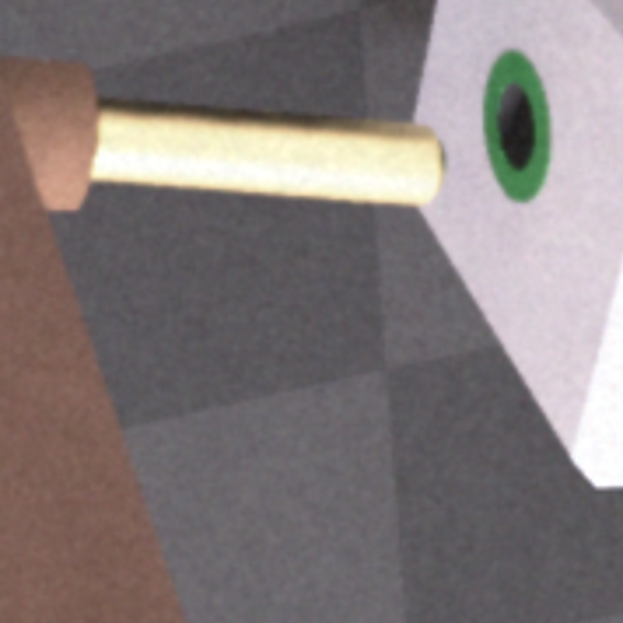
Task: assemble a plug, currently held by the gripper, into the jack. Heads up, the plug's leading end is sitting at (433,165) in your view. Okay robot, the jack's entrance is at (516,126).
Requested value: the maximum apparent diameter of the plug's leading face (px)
57
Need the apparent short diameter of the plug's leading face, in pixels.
25
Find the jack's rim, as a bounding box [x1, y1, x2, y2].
[497, 82, 536, 170]
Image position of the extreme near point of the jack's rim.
(536,125)
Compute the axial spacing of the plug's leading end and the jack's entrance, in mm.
5.1
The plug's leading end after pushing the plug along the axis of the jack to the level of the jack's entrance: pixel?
(534,161)
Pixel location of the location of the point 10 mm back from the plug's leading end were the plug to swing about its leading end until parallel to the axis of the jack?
(234,175)
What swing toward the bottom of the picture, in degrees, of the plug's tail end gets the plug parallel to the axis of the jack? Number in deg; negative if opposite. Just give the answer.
7
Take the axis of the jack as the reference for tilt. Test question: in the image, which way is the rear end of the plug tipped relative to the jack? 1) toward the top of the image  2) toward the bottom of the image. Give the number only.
1
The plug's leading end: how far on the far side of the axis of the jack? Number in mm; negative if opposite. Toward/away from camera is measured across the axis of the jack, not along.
-1.7
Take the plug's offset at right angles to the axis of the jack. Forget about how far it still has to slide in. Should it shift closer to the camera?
No
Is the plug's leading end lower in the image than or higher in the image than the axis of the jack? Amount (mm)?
1.7 mm lower
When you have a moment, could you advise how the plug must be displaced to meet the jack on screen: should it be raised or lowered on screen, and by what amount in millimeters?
Raised, 1.7 mm
